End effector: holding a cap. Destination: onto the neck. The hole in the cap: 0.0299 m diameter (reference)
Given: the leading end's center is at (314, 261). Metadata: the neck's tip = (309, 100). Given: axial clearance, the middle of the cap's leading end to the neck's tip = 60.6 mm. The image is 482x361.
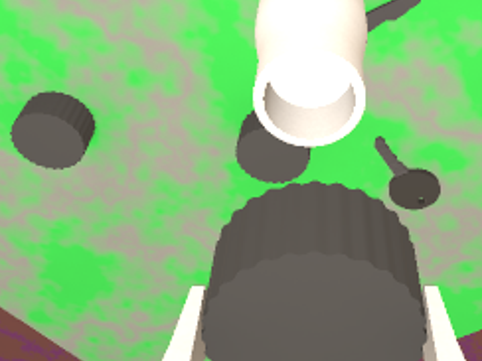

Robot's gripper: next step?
Move the cap 1.7 mm to the left and 2.3 mm further from the camera. Then push it straight on.

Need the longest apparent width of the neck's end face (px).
108 px

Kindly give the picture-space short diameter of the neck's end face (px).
93 px

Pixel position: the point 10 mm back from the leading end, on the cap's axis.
(314, 304)

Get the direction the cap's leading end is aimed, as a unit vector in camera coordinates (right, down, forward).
[0.00, -0.48, 0.88]

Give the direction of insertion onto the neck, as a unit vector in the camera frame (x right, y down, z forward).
[0.00, -0.48, 0.88]

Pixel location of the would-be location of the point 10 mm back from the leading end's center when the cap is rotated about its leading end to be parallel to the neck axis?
(314, 304)

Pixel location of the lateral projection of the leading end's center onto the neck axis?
(305, 271)

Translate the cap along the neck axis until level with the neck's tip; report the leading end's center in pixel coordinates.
(316, 93)
